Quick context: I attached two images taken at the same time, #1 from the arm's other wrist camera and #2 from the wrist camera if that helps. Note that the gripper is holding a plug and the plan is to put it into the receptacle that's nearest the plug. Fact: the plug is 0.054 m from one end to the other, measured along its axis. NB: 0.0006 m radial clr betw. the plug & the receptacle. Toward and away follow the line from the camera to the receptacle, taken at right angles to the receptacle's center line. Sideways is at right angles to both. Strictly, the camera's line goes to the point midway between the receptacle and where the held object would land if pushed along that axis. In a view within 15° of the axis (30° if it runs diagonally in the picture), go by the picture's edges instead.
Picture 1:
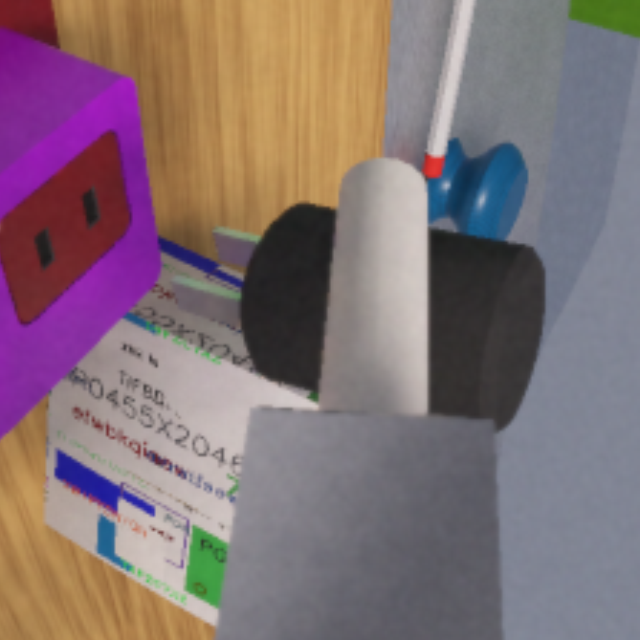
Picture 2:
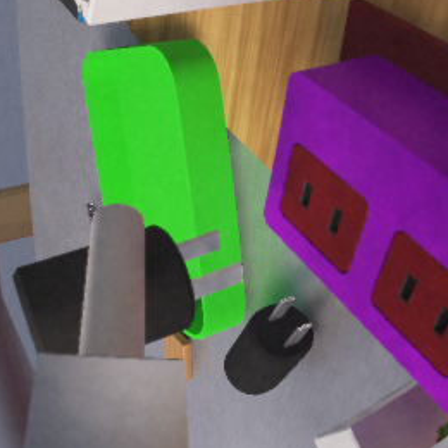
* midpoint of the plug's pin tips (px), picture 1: (196, 266)
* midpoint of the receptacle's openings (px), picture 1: (68, 228)
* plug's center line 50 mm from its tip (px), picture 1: (497, 339)
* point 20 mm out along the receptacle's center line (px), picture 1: (157, 272)
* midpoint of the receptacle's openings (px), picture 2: (320, 208)
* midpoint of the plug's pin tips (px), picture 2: (230, 254)
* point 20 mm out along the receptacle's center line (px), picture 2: (261, 229)
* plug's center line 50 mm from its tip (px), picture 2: (42, 319)
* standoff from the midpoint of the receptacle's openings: 2.85 cm
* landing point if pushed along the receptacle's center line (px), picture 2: (315, 223)
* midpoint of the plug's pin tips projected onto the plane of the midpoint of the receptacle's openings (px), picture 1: (64, 203)
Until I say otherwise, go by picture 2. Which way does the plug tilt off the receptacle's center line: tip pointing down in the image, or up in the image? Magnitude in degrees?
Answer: up, 1.7 degrees
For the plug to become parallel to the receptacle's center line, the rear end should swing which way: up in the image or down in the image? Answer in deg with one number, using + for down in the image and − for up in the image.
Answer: -1.7
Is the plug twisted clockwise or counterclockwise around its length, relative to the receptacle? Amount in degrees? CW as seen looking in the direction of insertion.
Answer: clockwise, 0.7 degrees
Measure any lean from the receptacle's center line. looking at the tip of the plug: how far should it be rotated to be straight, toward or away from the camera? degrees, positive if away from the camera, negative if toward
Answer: +9.0°
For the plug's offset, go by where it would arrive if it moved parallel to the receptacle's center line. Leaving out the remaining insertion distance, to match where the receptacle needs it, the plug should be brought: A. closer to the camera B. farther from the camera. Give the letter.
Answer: A
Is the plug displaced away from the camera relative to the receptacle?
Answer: Yes
